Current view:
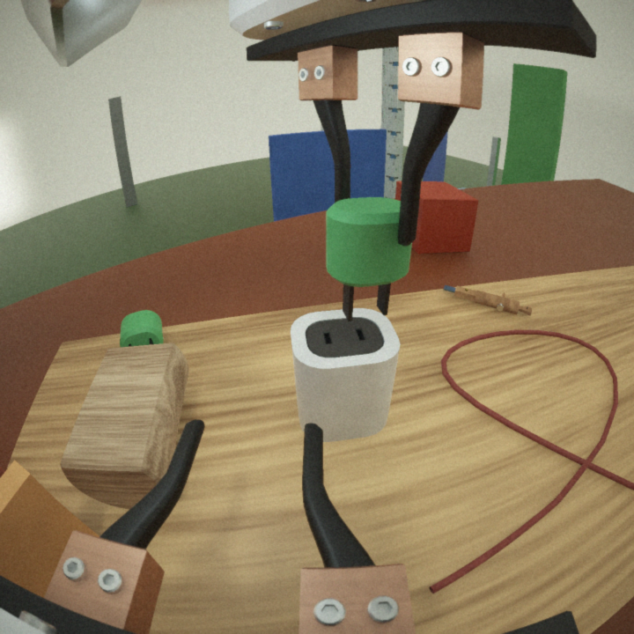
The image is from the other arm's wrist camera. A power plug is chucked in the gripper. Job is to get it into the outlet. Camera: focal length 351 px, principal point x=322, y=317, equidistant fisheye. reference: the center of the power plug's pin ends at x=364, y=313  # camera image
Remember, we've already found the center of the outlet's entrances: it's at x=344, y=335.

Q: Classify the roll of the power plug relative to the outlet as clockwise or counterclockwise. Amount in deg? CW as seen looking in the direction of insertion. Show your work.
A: Across its tip, its midline runs from x=345, y=317 to x=383, y=310
Matched to the outlet, that would run from x=344, y=315 to x=384, y=312
So it's rolled about 6° counterclockwise
Answer: Counterclockwise, 6 deg
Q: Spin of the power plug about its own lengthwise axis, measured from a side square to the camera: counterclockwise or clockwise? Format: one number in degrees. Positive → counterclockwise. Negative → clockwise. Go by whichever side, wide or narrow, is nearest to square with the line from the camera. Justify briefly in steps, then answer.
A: Across its tip, its midline runs from x=345, y=317 to x=383, y=310
Square to the camera, that would run from x=344, y=312 to x=385, y=315
So it's rolled about 23° counterclockwise
Answer: 23
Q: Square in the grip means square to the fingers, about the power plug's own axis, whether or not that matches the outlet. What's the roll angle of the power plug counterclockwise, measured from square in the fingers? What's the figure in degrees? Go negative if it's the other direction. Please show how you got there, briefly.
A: Across its tip, its midline runs from x=345, y=317 to x=383, y=310
Square in the fingers, that would run from x=349, y=321 to x=379, y=306
So it's rolled about 23° clockwise
Answer: -23
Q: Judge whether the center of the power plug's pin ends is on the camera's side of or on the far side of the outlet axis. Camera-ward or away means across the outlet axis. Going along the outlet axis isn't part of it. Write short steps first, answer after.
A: Tip at x=364, y=313, outlet at x=344, y=335
Gap along the axis ≈ 13.5 mm
Pushed straight in, it lands at x=362, y=344
Its miss has a component of 7.6 px towards the camera
Scale that way ≈ 1.67 px/mm
Offset = 7.6 / 1.67 = 4.6 mm
Answer: Camera's side
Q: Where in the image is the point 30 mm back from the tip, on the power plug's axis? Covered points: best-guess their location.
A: x=370, y=232
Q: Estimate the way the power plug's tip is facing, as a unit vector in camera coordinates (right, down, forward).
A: [0.01, 0.82, 0.58]
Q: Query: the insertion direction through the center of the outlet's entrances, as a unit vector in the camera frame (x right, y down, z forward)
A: [0.02, 0.82, 0.57]
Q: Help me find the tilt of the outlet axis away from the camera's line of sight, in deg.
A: 52 deg
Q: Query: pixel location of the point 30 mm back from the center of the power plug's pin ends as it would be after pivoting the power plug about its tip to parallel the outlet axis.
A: x=369, y=231
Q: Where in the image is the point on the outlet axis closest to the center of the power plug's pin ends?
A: x=345, y=305
